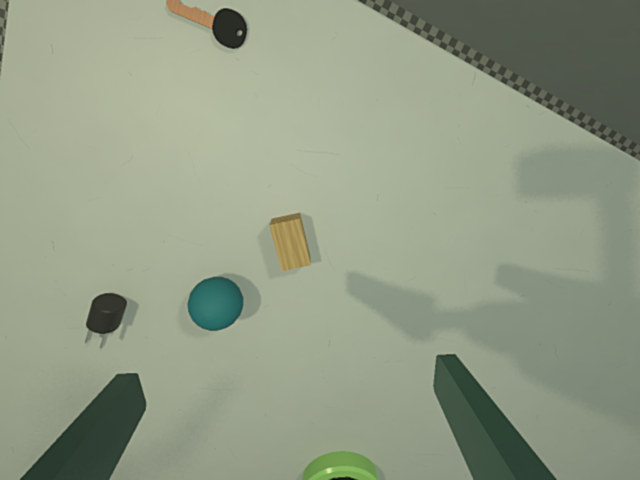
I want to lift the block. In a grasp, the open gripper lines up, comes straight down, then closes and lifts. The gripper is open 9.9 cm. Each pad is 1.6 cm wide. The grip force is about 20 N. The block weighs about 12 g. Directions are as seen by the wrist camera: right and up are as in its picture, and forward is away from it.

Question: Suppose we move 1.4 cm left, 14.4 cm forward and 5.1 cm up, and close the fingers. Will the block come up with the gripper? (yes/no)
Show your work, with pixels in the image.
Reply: Open fingertips: (226, 237) and (352, 231)
Their height above the table: 2.2 cm
Way in: clear.
Between the pads: nothing. They close 0.2 cm short of it.
Answer: no

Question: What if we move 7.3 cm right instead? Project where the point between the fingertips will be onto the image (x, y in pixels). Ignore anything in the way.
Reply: (504, 379)

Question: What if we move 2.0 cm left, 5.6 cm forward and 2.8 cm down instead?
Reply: (261, 386)
